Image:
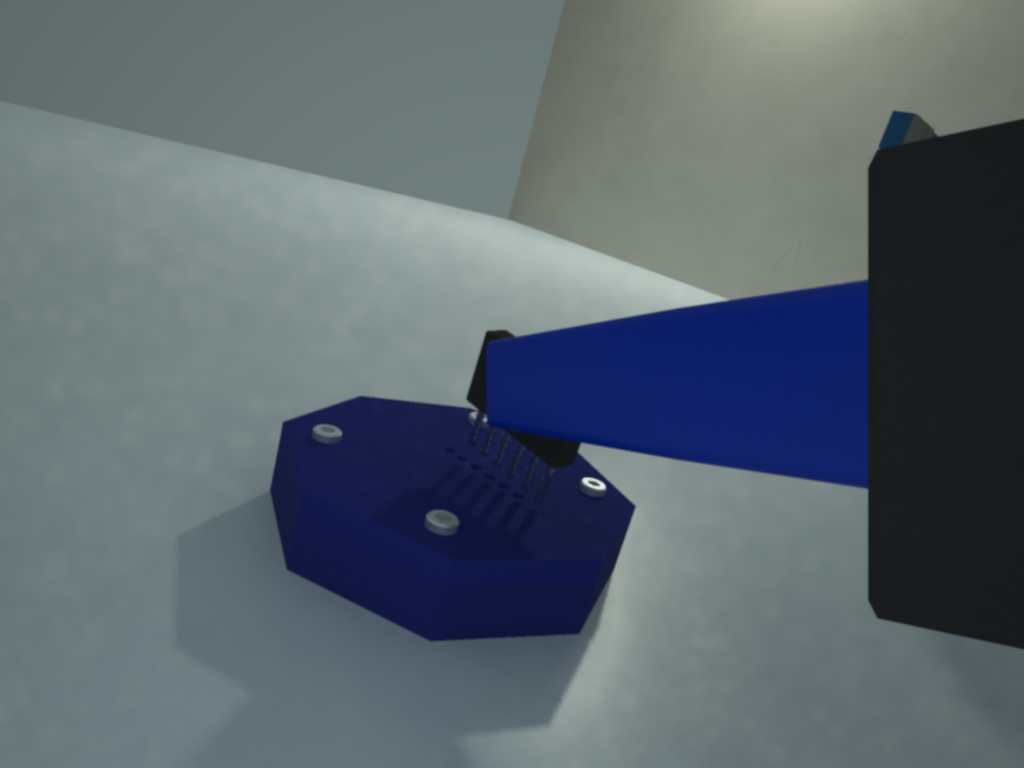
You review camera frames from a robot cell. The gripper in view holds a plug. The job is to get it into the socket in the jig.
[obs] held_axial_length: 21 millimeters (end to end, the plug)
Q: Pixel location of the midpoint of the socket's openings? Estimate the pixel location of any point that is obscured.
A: (482, 471)

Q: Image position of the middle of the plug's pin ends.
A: (503, 471)

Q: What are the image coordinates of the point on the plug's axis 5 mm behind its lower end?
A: (511, 446)

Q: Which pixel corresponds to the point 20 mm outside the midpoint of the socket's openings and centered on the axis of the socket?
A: (512, 361)

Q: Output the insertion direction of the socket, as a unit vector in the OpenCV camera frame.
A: [-0.26, 0.93, 0.27]

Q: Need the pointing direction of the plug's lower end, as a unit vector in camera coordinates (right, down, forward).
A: [-0.28, 0.88, 0.37]

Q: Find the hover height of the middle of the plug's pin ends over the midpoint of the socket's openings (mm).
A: 2.0 mm

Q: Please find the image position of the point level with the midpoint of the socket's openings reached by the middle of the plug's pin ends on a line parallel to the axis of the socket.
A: (500, 482)

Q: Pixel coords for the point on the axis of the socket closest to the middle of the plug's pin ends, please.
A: (485, 461)

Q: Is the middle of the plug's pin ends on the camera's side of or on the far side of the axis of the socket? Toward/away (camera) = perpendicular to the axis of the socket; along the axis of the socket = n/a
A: Camera's side

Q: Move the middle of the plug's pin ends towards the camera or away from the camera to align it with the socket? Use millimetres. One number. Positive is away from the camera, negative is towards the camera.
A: 2.4

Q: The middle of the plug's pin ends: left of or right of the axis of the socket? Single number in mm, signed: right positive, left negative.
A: 3.4

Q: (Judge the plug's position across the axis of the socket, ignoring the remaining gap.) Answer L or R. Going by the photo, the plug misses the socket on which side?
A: R

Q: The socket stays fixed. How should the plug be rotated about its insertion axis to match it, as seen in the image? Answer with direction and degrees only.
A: counterclockwise 2 degrees

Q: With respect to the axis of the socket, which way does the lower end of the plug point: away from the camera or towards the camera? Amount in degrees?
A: Away, 6°

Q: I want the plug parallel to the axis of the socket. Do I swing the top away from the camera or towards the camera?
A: Away

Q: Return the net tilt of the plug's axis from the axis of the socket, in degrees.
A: 7°
